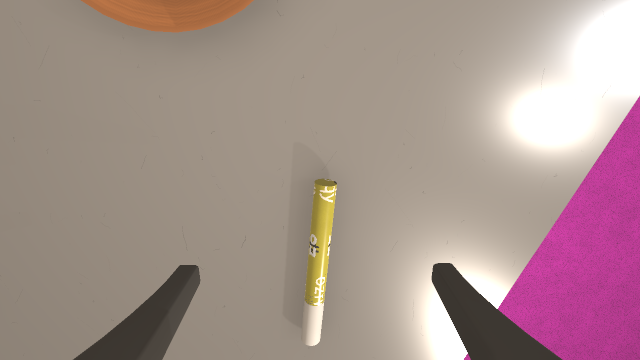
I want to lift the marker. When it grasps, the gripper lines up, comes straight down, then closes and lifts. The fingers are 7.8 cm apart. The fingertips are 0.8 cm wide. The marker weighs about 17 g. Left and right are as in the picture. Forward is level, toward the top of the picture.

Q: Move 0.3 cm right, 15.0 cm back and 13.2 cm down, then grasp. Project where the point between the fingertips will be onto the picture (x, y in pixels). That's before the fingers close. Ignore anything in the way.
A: (320, 331)

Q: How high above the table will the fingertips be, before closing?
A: 0.3 cm

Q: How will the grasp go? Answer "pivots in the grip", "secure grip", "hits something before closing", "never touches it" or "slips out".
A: secure grip

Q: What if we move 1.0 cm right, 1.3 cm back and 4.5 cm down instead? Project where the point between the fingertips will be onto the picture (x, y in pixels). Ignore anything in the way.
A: (336, 239)

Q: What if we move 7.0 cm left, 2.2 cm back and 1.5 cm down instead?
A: (140, 298)

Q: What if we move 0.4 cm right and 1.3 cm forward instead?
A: (328, 238)
